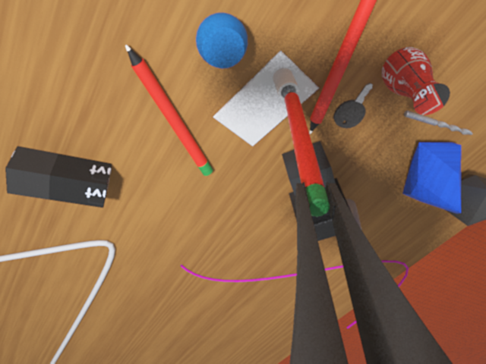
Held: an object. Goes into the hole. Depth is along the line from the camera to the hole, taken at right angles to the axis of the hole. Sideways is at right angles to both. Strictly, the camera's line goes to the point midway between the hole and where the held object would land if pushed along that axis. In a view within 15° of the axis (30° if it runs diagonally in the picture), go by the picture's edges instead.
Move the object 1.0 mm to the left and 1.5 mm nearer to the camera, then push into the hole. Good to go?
No. That move goes the wrong way. Swing the object's rear end 3 degrees to the right and 8 degrees further from the camera, pivoting on its leading end. Move the object 1.0 mm to the left and 1.5 mm further from the camera. Then push it straight in.
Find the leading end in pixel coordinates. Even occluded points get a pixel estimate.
x=289, y=91
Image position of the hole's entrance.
x=288, y=92
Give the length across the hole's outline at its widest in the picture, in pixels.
16 px
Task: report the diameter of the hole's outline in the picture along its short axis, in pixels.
13 px
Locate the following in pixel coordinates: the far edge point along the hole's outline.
x=291, y=98
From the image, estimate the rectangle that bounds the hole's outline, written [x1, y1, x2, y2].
[281, 85, 296, 99]
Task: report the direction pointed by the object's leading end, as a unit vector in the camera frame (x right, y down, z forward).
[0.00, -0.59, 0.80]
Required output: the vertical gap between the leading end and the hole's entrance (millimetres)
1.3 mm
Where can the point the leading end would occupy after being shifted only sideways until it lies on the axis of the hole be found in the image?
x=289, y=93
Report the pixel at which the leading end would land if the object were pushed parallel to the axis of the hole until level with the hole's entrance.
x=289, y=90
